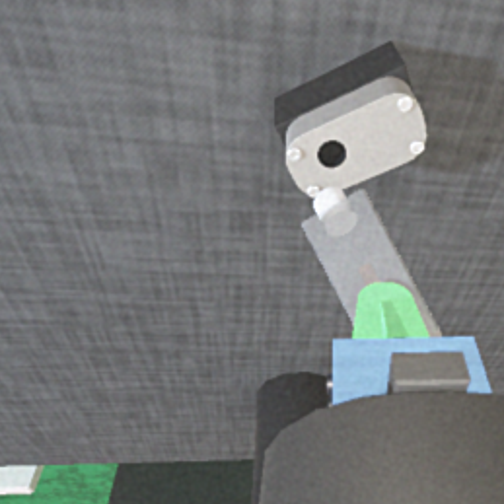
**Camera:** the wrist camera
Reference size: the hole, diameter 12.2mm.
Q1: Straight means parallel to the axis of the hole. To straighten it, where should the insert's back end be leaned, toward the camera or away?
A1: It should be leaned toward the camera.
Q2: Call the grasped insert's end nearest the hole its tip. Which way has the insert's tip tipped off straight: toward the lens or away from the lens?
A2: Toward the lens, by 11°.
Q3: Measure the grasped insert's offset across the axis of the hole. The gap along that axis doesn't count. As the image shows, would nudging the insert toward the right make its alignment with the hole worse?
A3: No
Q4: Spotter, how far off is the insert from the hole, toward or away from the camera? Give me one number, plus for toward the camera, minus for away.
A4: -2.2 mm
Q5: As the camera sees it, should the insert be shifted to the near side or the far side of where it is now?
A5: the near side
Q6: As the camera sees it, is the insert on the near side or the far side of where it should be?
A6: the far side
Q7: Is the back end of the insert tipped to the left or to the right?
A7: right
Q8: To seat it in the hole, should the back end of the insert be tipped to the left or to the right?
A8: left
